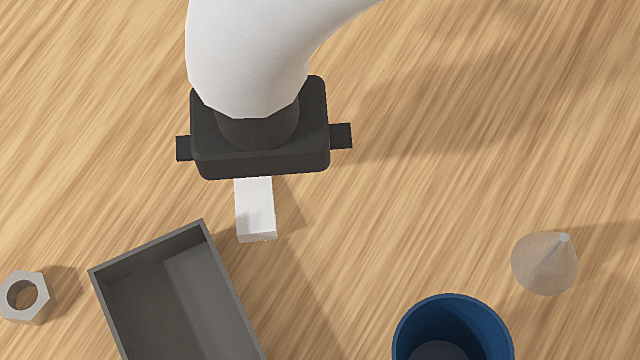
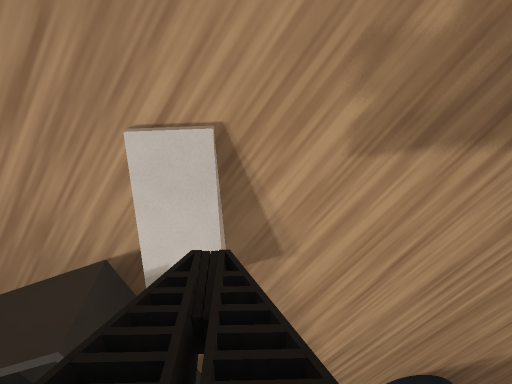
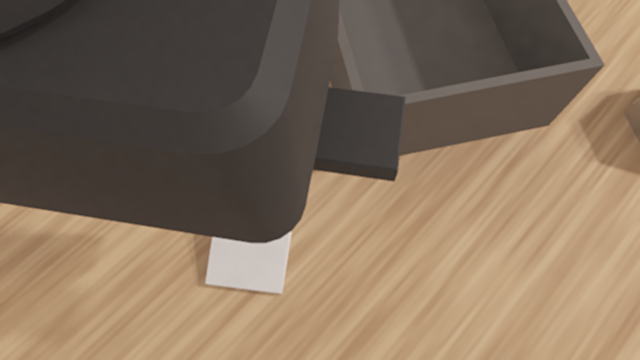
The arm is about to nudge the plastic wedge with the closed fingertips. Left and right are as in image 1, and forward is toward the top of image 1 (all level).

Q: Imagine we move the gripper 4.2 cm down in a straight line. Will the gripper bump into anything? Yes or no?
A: Yes
